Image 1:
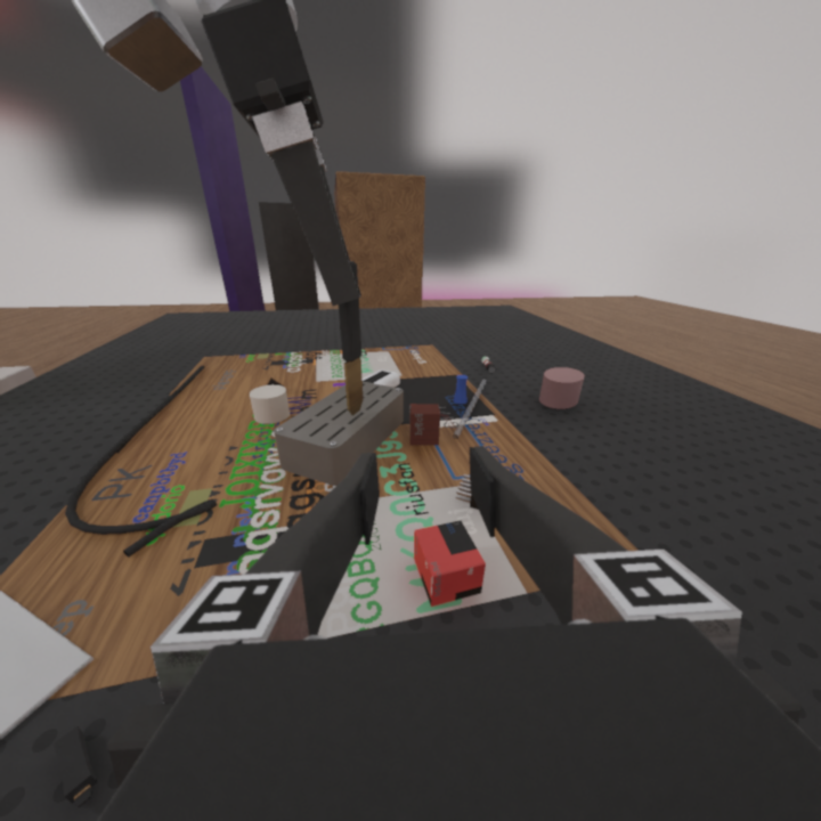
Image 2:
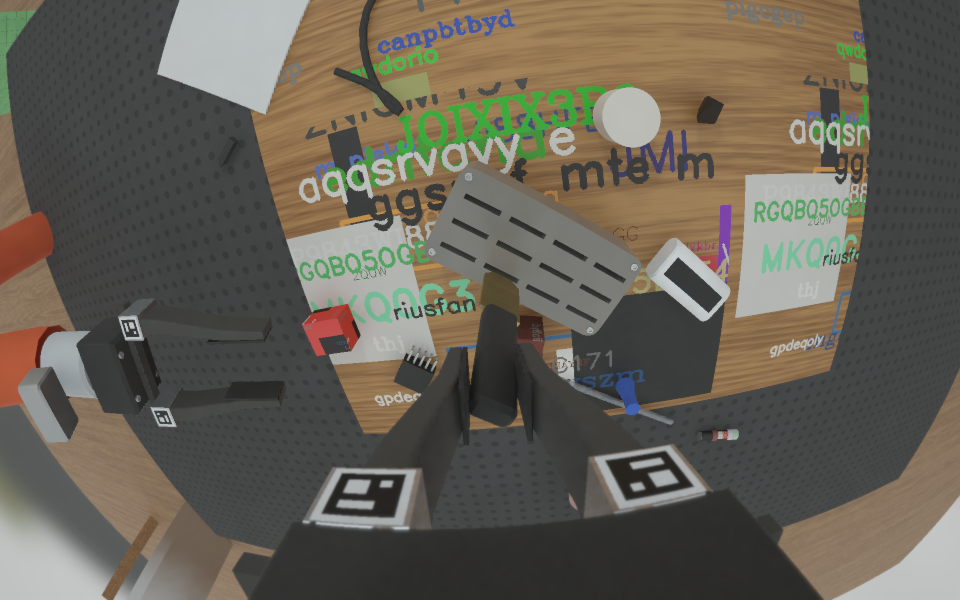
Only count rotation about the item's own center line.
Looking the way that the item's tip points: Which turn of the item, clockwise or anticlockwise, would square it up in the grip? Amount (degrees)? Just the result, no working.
anticlockwise, 30°

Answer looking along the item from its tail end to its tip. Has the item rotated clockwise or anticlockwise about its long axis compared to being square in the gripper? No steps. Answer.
clockwise

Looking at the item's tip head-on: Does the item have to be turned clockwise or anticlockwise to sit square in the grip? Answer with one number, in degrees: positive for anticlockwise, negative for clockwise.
-30

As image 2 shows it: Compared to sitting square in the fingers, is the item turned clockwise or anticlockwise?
clockwise
